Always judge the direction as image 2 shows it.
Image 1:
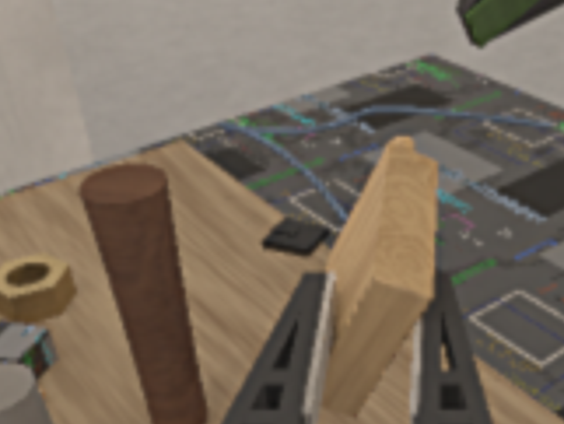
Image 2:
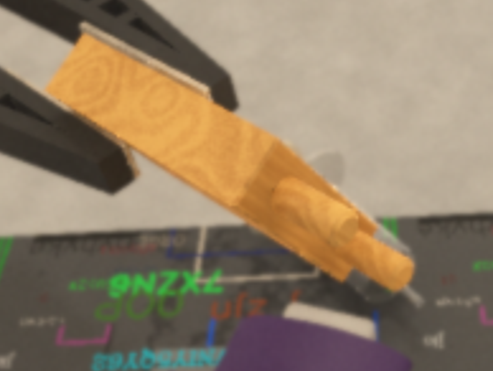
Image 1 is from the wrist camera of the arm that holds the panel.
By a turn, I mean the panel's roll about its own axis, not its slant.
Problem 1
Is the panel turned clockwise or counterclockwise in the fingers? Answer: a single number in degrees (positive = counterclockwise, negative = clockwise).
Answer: 27.2
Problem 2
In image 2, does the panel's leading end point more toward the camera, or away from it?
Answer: toward
